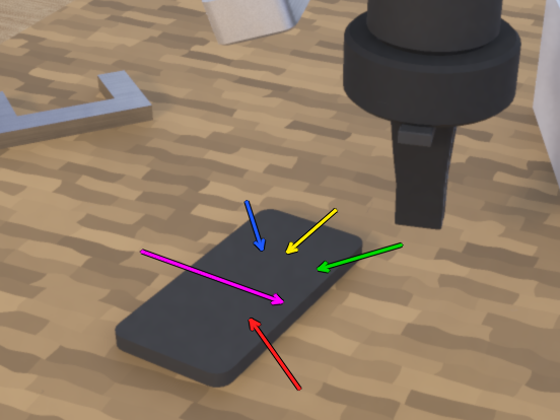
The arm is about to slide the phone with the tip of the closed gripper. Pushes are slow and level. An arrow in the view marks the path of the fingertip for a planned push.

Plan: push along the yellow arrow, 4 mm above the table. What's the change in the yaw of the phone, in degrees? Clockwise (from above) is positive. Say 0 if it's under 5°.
0
